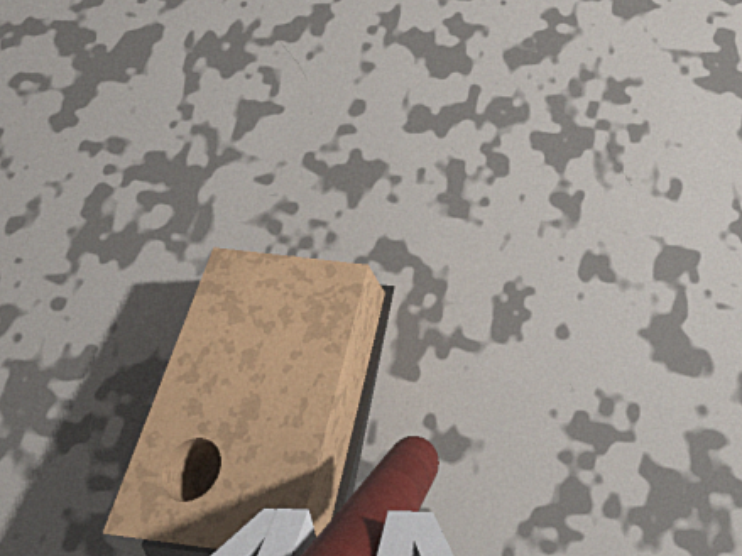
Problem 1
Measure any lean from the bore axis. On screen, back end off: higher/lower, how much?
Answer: Lower, 18.8°
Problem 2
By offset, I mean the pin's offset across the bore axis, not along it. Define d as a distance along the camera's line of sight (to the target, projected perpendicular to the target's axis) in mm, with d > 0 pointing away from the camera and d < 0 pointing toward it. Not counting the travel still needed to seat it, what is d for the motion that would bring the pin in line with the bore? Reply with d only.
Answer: 33.5
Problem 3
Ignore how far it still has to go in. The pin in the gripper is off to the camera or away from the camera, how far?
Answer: To the camera, 33.5 mm.
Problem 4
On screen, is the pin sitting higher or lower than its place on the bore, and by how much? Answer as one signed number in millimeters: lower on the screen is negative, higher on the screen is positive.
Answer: +10.2 mm
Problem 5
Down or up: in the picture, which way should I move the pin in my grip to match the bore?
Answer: down
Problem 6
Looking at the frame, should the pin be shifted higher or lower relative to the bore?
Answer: Lower
